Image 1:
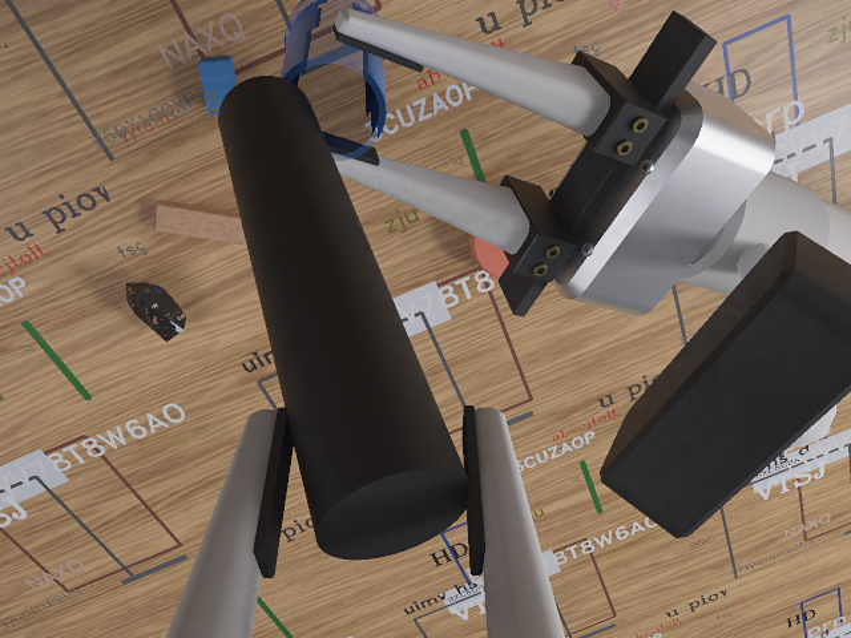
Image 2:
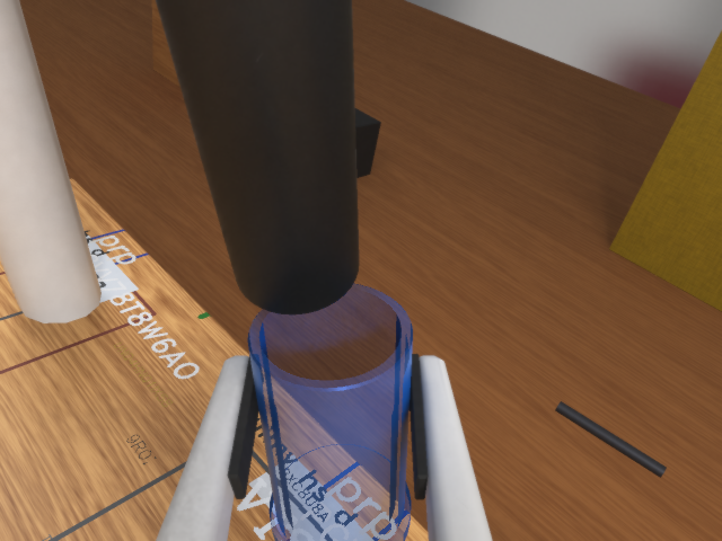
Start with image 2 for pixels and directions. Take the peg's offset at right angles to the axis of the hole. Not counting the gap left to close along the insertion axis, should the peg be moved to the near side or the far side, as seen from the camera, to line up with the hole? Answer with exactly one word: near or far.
near
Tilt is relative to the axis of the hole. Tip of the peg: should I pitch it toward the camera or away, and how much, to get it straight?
Toward, 15.3°
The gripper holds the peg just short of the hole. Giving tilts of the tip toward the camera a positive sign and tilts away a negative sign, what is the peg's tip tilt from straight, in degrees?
-15.3°
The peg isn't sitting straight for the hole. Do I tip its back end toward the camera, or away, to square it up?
Away
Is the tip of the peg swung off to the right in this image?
Yes.
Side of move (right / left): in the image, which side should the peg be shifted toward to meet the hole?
Right
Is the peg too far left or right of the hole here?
left
